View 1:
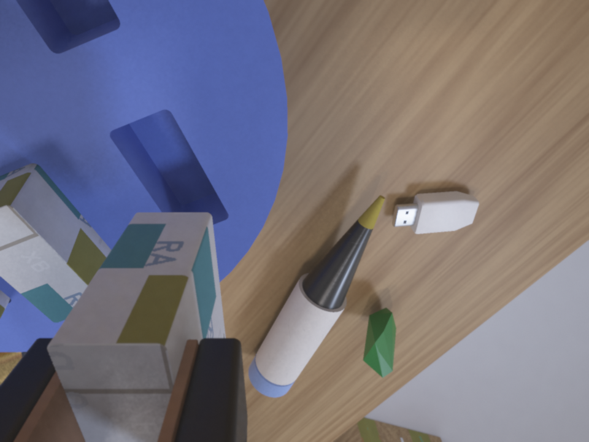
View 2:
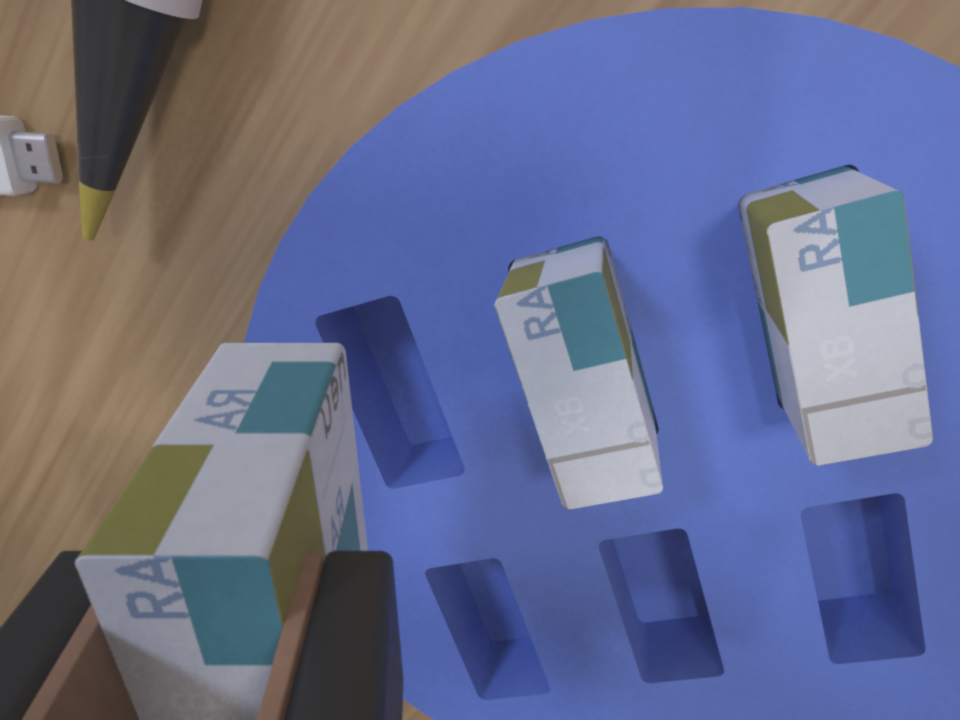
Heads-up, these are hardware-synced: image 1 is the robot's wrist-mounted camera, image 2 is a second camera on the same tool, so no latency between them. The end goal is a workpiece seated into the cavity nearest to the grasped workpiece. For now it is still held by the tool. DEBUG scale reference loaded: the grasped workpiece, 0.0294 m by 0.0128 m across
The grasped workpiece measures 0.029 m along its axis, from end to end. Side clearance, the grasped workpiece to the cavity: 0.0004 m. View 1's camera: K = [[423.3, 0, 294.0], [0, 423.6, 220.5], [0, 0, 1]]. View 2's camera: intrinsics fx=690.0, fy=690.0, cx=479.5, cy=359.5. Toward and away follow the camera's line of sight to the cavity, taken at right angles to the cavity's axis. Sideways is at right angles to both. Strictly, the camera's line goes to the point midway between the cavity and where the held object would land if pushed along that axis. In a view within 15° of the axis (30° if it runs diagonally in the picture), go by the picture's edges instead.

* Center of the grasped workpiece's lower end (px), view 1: (184, 282)
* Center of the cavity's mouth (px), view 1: (174, 179)
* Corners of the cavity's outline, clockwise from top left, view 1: (106, 132), (168, 107), (230, 218), (179, 237)
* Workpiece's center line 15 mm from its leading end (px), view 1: (162, 345)
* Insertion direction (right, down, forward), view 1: [-0.17, -0.59, 0.79]
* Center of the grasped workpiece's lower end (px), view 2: (300, 458)
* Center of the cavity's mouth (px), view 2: (392, 398)
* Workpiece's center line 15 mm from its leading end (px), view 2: (263, 560)
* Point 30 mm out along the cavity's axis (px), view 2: (314, 520)
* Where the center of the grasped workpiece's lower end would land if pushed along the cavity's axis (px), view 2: (375, 361)
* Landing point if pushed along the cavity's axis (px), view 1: (188, 200)

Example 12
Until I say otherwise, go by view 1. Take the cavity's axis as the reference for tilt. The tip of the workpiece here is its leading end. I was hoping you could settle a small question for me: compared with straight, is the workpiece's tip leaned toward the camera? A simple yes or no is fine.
No

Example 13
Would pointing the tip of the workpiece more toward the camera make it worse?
No

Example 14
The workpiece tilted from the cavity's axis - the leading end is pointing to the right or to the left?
Right

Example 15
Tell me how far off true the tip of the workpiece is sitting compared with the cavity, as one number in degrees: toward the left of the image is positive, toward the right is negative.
-11°

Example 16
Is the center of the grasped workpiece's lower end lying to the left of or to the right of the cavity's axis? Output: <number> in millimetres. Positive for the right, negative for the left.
3.5

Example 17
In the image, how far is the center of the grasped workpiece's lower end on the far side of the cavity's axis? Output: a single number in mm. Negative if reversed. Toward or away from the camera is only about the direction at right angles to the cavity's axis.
5.3

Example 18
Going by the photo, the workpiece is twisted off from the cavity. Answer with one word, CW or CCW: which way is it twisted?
CW

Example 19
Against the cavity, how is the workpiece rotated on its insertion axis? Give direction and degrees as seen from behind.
Clockwise 19°
